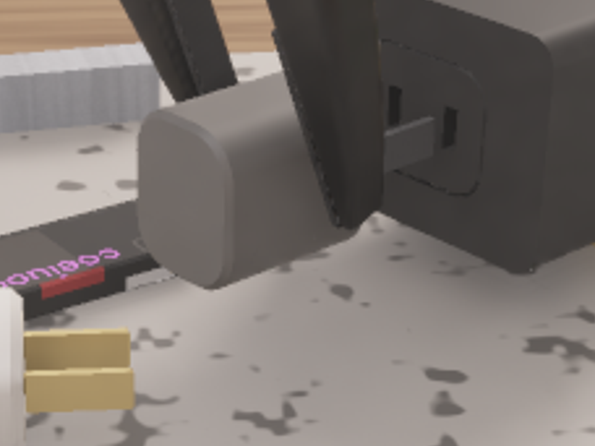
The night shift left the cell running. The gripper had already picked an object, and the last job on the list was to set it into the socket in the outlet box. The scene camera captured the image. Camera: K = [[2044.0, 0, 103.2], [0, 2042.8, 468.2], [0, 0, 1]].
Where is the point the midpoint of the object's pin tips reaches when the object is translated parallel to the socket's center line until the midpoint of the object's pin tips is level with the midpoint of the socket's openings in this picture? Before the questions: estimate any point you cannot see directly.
x=423, y=117
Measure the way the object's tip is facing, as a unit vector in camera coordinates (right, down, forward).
[0.79, -0.34, 0.51]
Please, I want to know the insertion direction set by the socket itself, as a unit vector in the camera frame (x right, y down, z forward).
[0.79, -0.34, 0.51]
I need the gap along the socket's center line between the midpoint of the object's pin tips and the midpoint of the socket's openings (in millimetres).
4.4
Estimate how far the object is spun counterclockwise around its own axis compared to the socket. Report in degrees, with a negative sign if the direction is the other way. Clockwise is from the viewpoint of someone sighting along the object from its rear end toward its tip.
0
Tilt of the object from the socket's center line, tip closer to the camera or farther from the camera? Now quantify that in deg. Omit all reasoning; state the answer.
0°
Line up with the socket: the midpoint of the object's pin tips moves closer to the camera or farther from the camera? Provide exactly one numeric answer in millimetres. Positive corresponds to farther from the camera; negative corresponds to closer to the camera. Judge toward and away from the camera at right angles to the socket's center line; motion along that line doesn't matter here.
0.5
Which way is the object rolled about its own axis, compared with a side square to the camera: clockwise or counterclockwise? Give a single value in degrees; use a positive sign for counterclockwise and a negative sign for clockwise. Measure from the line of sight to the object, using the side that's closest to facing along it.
-30
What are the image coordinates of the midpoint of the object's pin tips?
x=404, y=124
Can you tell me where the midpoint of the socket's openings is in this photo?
x=421, y=118
